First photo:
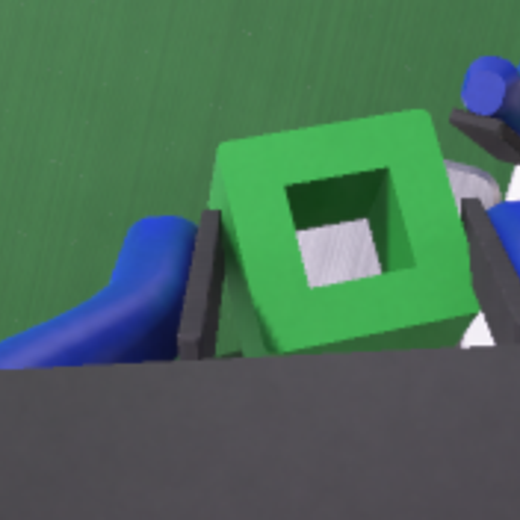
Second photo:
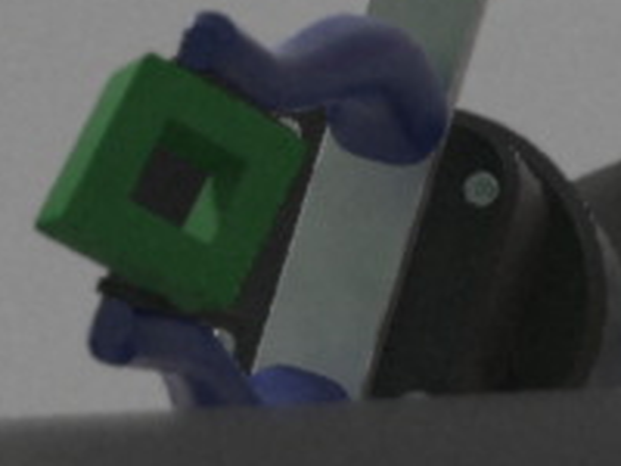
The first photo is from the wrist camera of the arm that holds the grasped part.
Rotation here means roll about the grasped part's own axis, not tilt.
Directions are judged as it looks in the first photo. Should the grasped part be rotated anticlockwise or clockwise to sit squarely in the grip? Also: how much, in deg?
clockwise, 11°

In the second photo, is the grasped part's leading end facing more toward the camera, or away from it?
toward

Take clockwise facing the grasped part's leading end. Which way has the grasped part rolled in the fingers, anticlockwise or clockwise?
clockwise
